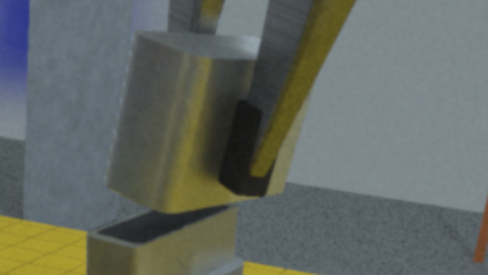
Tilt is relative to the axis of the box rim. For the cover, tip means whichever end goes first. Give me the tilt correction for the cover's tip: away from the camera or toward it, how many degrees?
Toward the camera, 2°

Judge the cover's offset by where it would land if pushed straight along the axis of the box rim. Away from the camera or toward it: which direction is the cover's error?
Away from the camera.

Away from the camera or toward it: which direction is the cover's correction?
Toward the camera.

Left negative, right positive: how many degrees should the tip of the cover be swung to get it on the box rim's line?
10°

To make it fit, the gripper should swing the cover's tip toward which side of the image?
Right

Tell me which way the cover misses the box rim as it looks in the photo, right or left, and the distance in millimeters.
Right, 6.8 millimeters
